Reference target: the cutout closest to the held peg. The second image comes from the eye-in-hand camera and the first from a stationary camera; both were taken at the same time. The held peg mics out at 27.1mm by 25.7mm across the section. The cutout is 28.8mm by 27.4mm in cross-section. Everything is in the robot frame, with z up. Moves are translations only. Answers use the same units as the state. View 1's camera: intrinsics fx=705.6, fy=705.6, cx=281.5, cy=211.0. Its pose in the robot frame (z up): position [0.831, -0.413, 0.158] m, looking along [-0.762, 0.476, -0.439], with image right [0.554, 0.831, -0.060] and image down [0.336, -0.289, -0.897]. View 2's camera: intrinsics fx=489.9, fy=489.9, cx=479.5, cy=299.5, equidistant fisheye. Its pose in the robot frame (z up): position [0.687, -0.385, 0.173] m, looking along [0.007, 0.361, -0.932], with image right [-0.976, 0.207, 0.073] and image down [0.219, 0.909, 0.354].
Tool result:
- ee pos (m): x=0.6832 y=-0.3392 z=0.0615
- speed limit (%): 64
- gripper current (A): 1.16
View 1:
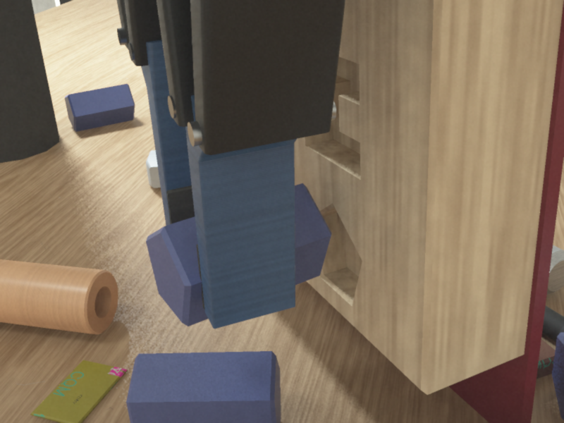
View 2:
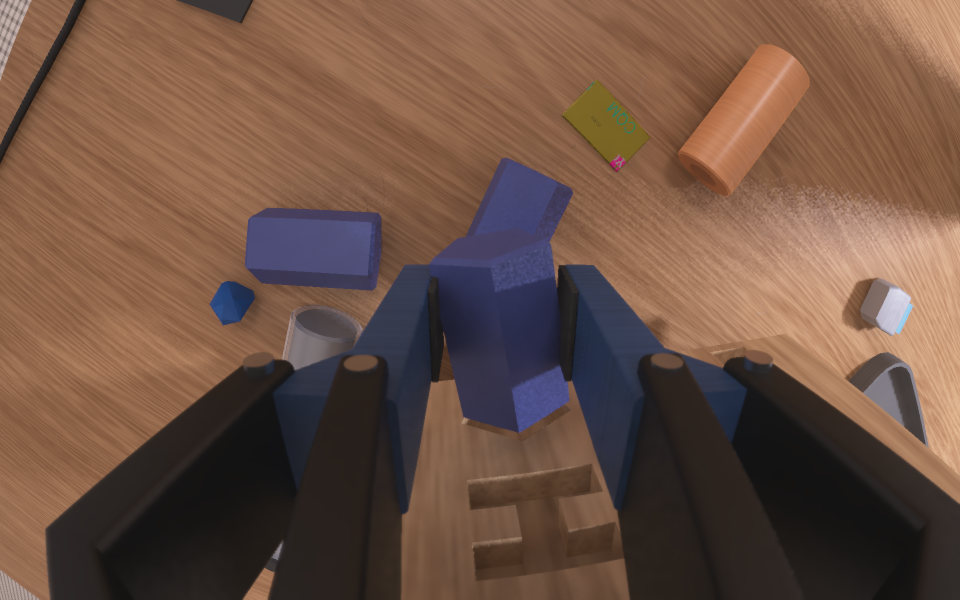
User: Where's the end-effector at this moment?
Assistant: x=0.6832 y=-0.3392 z=0.0615
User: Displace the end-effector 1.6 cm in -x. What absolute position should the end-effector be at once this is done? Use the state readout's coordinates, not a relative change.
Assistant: x=0.6672 y=-0.3392 z=0.0615
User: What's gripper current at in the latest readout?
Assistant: 1.16 A
